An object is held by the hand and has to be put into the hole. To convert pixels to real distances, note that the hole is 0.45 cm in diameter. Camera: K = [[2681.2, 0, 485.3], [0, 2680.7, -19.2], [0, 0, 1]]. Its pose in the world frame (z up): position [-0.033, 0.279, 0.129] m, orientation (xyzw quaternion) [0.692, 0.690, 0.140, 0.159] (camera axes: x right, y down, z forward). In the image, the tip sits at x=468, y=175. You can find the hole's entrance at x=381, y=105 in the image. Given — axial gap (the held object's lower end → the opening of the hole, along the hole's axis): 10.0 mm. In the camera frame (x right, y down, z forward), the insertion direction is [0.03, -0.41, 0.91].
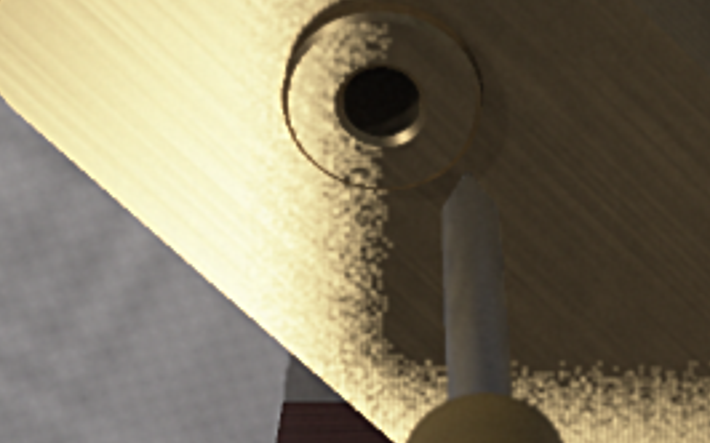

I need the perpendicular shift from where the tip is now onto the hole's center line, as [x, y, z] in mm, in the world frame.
[0.9, -5.3, 0.0]

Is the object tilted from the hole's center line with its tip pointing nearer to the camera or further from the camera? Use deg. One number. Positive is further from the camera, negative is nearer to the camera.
1

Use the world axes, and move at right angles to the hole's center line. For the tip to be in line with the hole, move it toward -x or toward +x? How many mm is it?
+x, 1 mm

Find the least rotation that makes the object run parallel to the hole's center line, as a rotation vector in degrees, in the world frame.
[3, 1, 0]

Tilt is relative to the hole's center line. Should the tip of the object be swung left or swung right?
It should be swung right.

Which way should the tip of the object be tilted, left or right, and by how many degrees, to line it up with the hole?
Right, 3 degrees

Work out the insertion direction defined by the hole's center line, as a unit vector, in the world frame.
[0.00, 0.00, -1.00]

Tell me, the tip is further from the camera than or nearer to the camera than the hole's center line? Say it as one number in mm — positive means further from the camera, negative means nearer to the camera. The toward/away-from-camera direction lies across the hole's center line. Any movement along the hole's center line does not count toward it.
-1

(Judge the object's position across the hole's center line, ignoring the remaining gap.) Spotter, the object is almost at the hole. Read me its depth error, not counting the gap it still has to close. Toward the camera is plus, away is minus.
+1 mm

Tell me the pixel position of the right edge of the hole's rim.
x=420, y=109

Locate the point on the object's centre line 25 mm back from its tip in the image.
x=482, y=432

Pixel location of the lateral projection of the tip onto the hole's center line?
x=369, y=190

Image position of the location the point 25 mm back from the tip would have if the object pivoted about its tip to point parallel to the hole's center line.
x=450, y=440
